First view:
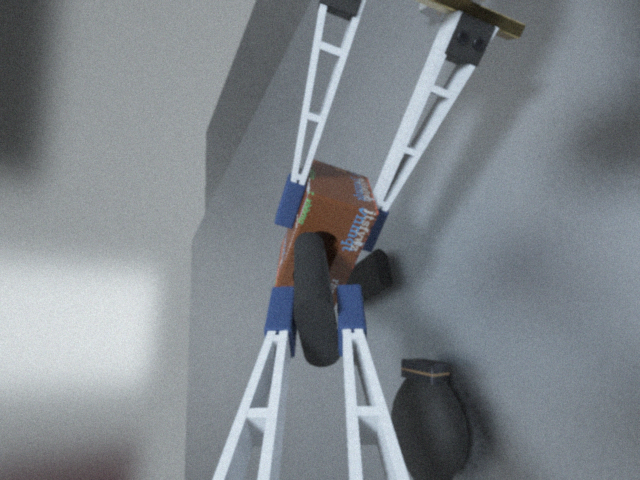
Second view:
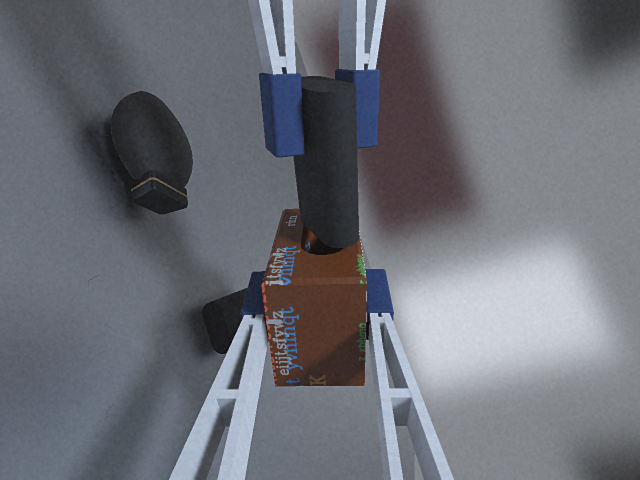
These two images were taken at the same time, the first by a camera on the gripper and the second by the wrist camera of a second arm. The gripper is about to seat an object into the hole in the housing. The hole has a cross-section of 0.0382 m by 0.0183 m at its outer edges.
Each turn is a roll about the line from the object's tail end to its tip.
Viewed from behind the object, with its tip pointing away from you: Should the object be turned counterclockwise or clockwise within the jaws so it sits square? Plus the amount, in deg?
clockwise, 7°

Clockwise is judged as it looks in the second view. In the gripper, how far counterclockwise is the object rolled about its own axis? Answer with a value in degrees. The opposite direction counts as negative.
7

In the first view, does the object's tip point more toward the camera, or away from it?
away

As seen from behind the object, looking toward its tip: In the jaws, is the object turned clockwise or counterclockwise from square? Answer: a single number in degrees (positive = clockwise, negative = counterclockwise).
-7
